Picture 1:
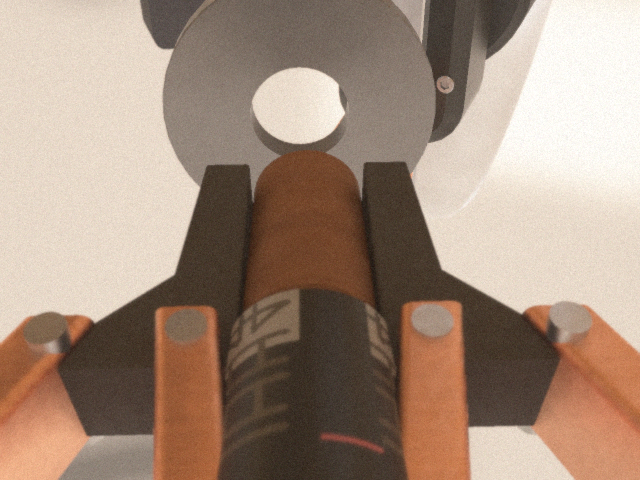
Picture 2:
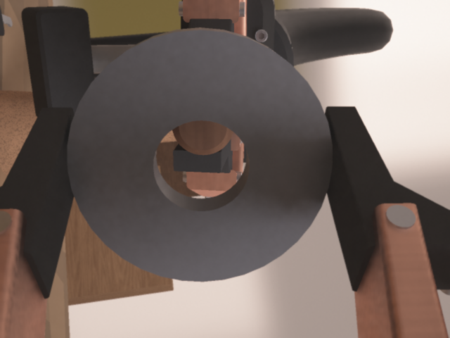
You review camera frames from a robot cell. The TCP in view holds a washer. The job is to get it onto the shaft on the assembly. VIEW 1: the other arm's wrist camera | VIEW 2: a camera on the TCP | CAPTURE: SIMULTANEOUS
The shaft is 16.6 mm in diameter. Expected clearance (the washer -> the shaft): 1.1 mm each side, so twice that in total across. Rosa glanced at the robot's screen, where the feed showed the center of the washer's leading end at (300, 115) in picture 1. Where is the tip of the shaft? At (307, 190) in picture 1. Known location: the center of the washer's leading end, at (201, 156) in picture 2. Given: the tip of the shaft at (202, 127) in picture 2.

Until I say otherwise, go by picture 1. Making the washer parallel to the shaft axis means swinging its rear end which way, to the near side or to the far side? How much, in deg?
near side, 1°
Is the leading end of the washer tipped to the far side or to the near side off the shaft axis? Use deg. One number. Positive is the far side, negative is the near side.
-1
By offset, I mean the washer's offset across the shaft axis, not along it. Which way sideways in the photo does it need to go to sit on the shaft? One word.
right
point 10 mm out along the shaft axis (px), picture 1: (306, 159)
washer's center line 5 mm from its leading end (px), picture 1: (299, 104)
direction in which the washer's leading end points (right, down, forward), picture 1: [0.03, 0.57, -0.82]
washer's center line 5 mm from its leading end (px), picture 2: (201, 164)
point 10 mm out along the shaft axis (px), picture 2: (202, 138)
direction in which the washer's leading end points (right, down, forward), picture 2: [-0.05, -0.34, 0.94]
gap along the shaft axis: 27.2 mm
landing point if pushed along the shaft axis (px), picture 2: (202, 123)
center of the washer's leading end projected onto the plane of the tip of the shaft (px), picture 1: (300, 190)
